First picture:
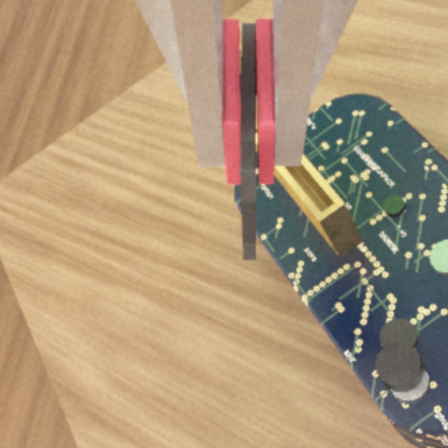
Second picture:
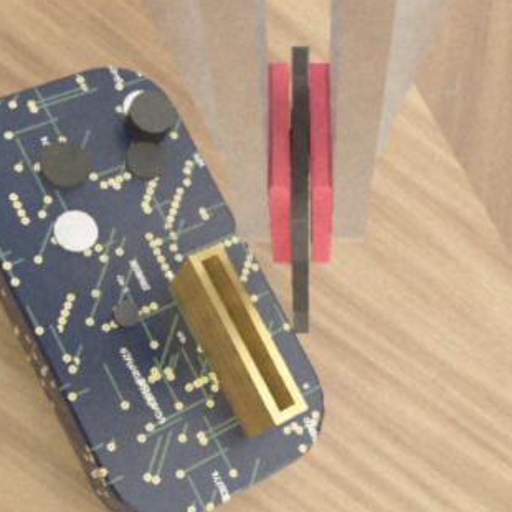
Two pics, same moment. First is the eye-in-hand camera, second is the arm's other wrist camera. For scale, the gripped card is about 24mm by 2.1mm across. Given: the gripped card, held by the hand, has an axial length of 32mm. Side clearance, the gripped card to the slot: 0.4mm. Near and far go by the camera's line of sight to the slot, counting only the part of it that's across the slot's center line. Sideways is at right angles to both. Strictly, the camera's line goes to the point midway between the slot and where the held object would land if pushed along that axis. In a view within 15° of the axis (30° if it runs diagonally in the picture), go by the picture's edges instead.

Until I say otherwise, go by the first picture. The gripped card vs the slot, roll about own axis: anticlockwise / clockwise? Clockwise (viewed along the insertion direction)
clockwise

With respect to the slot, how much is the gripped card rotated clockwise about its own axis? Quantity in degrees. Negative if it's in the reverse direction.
32

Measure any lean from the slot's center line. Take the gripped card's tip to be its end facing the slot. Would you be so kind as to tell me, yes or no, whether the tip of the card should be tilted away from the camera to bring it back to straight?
No

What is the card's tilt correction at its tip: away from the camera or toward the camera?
The tip needs 16° toward the camera.

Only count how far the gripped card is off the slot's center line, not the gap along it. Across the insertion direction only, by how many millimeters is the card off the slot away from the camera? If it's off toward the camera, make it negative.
-6.6 mm

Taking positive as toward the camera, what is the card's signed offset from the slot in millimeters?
+6.6 mm

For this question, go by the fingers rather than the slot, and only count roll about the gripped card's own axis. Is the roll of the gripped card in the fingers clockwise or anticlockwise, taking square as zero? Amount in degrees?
clockwise, 1°
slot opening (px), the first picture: (292, 164)
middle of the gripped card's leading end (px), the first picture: (249, 195)
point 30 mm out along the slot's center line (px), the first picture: (232, 59)
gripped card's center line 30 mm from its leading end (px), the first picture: (248, 101)
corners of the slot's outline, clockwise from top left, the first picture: (254, 130), (266, 121), (334, 203), (321, 212)
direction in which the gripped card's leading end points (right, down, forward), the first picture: [0.01, 0.43, 0.90]
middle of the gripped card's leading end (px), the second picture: (301, 256)
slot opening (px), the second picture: (248, 332)
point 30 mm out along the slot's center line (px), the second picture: (322, 269)
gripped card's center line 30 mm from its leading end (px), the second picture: (300, 139)
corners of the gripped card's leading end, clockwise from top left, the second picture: (295, 184), (309, 184), (308, 334), (293, 334)
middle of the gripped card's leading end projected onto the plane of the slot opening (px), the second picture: (285, 271)
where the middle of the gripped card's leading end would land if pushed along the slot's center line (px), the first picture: (264, 216)
